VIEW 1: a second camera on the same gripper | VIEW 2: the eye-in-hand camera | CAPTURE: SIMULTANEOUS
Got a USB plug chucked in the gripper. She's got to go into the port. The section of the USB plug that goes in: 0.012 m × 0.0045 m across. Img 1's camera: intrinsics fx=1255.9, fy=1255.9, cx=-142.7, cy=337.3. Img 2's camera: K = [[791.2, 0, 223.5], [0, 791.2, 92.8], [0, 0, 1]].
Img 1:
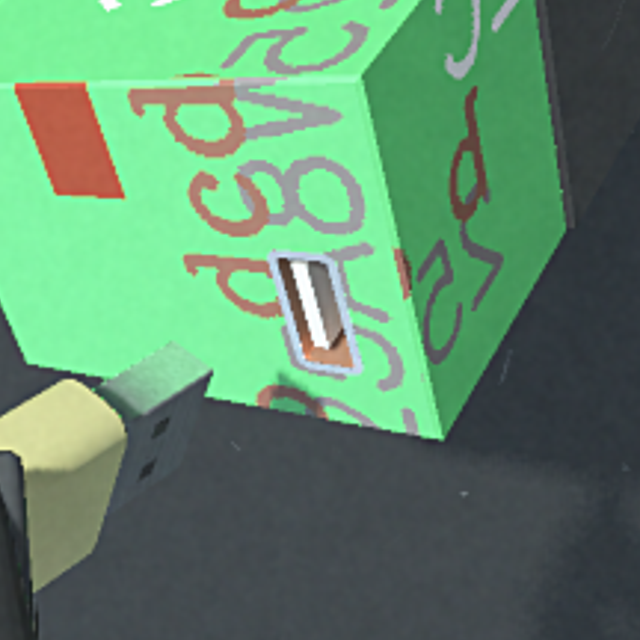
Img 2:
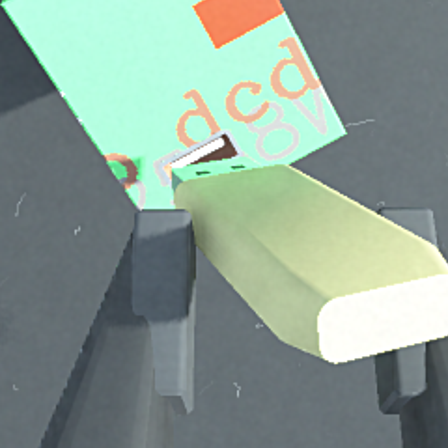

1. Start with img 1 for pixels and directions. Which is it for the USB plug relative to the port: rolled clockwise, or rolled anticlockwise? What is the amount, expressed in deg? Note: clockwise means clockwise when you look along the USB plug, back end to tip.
25° clockwise
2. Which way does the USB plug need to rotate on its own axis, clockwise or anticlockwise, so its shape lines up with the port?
Anticlockwise
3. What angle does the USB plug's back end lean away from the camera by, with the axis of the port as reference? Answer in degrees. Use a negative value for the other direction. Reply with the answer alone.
-8
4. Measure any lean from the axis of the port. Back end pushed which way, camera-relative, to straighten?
Away from the camera.
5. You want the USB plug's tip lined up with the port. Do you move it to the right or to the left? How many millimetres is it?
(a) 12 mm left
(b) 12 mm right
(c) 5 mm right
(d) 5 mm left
c
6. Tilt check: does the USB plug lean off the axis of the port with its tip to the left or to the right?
Right
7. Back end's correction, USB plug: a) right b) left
a
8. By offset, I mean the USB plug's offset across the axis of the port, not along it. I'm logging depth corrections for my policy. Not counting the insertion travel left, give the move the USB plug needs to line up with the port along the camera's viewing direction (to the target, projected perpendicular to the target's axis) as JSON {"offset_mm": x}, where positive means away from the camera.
{"offset_mm": -1}
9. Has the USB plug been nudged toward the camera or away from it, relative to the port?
Away from it
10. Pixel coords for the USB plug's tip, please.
(177, 403)
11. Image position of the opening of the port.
(315, 313)
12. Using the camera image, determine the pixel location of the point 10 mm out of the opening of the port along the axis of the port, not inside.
(263, 387)
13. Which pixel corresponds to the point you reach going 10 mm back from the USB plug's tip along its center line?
(97, 456)
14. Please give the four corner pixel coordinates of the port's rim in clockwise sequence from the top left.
(275, 257), (326, 261), (355, 368), (305, 361)
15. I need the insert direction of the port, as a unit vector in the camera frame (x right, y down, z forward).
[0.61, -0.64, 0.46]
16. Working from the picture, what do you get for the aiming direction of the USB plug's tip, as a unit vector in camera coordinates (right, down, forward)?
[0.78, -0.40, 0.49]
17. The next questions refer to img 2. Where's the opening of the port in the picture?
(200, 160)
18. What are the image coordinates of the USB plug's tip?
(210, 176)
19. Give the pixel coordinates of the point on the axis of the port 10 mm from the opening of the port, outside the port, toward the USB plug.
(207, 188)
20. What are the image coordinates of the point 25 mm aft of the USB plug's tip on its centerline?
(270, 223)
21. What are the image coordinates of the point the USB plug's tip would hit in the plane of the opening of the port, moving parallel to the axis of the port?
(198, 133)
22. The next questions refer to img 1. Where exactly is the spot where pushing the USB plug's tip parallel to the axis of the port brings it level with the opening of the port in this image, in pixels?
(262, 289)
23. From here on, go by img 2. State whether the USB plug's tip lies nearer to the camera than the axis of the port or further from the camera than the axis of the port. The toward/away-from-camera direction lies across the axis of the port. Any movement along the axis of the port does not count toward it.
Nearer
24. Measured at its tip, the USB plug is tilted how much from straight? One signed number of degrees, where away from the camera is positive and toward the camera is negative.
+11°
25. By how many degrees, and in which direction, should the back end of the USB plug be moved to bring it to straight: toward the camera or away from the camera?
11°, away from the camera
